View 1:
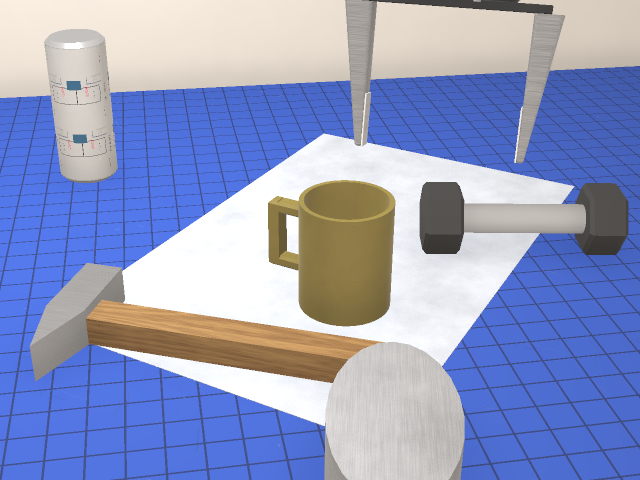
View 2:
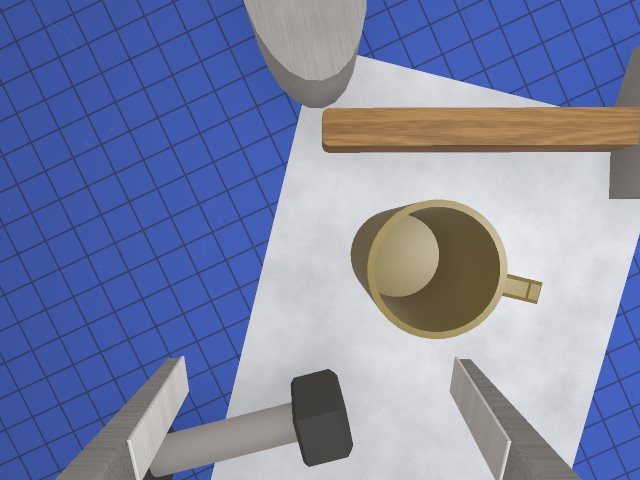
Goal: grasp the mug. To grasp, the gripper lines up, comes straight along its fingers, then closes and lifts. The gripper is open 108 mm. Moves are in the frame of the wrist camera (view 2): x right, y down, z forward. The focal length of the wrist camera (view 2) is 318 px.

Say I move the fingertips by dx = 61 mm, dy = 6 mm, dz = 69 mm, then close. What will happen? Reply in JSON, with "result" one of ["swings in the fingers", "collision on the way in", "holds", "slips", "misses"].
{"result": "misses"}

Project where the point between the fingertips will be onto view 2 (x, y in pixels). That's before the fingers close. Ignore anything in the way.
(417, 336)

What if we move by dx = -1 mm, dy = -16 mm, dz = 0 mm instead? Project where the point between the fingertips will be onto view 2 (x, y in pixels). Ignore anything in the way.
(317, 334)

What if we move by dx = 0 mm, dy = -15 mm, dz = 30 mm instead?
(319, 318)
